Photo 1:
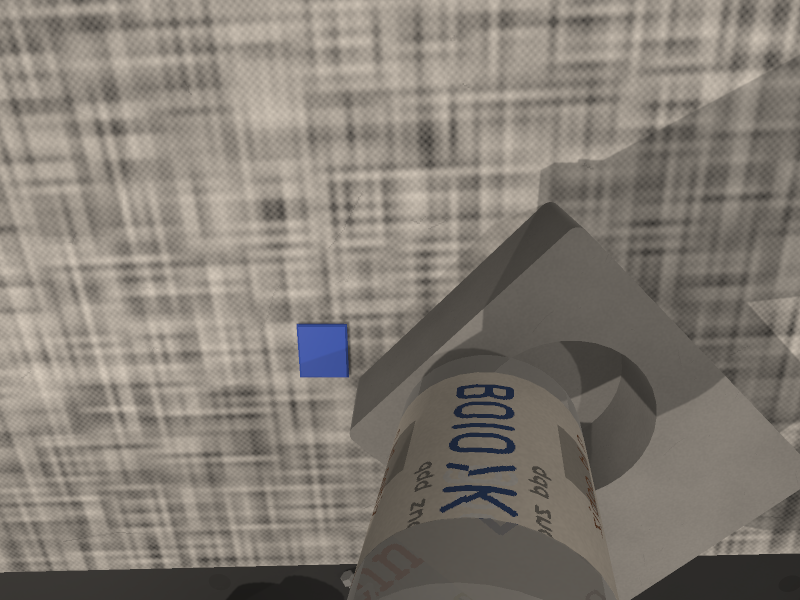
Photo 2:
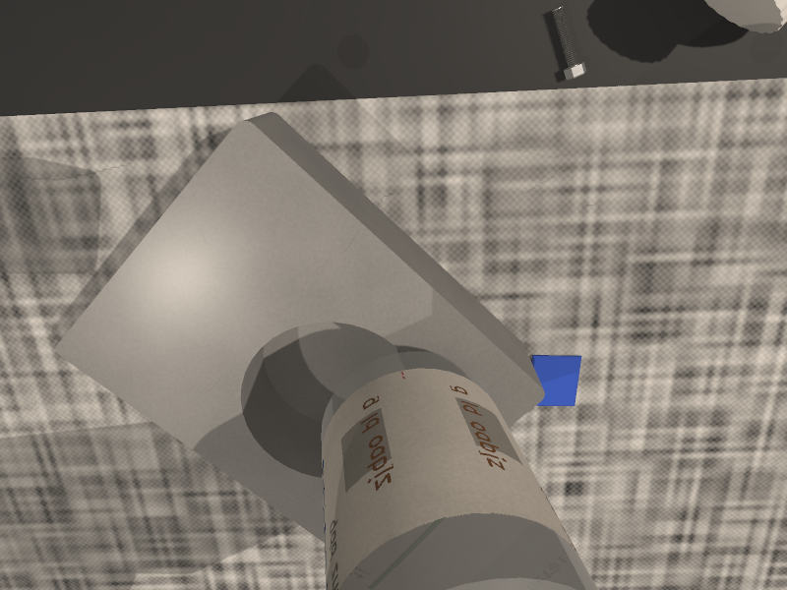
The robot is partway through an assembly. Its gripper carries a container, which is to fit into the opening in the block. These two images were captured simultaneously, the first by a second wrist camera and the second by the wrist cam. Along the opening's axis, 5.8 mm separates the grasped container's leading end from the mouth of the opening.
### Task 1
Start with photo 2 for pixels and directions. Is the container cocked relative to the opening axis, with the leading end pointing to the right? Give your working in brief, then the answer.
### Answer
Leading end at (407, 424)
30 mm back along its center line: (430, 505)
If it were straight, that would be at (409, 506)
The difference has a component of 21.0 px to the right
At about 4.64 px/mm, that's 21.0 / 4.64 = 4.5 mm
Its tail end leans asin(4.5 / 30) = 9° that way, so its leading end points to the left
Final answer: No
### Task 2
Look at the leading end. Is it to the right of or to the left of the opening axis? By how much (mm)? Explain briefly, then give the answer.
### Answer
Leading end at (407, 424), opening at (332, 405)
Gap along the axis ≈ 5.8 mm
Pushed straight in, it lands at (407, 412)
Its miss has a component of 75.6 px to the right
Scale that way ≈ 3.65 px/mm
Offset = 75.6 / 3.65 = 20.7 mm
Final answer: 20.7 mm right
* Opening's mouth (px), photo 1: (562, 424)
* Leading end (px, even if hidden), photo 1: (488, 429)
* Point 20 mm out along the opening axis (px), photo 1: (583, 472)
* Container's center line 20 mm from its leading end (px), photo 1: (486, 480)
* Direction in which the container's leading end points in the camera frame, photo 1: [0.17, -0.37, 0.92]
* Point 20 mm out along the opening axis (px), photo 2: (322, 451)
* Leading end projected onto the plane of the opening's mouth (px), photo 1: (486, 417)
